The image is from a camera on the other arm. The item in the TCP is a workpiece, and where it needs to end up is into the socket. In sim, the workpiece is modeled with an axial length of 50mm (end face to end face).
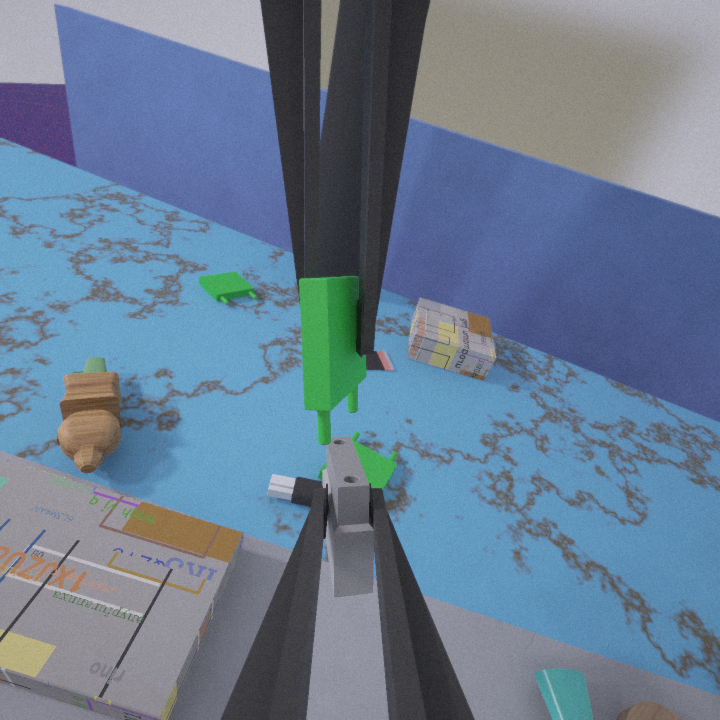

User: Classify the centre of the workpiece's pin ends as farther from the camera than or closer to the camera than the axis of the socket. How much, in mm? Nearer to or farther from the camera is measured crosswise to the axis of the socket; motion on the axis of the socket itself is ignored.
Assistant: closer, 3 mm
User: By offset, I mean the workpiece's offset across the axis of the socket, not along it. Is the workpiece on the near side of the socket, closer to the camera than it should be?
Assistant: Yes
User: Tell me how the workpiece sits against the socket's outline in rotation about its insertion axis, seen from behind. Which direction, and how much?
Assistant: Clockwise, 25 degrees
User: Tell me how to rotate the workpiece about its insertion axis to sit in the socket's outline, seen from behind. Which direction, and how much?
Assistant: Counterclockwise, 25 degrees
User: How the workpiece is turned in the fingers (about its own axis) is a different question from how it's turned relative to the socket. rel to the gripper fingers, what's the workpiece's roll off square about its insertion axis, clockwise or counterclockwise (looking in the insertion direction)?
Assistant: clockwise
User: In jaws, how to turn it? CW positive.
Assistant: -25°
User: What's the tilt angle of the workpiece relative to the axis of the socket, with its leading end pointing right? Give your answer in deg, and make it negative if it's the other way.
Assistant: 1
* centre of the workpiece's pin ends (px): (340, 426)
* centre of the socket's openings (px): (345, 458)
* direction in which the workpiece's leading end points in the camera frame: [0.01, 0.98, 0.20]
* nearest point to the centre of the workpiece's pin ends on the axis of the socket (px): (345, 423)
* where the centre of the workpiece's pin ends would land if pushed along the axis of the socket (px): (340, 461)
